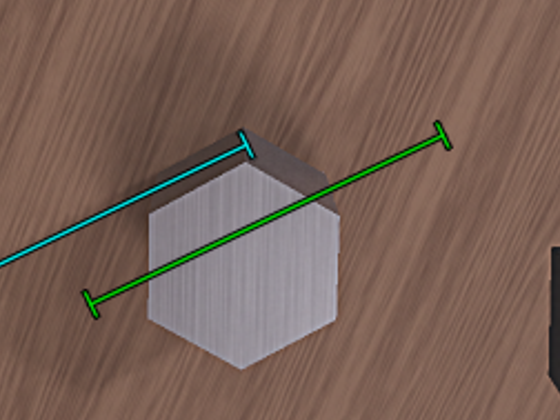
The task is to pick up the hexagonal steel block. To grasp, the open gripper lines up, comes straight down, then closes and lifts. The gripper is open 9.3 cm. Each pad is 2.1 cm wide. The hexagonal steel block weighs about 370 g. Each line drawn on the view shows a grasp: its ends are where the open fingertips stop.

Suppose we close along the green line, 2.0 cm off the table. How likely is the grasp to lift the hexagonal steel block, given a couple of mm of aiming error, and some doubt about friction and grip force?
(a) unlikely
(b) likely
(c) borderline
b
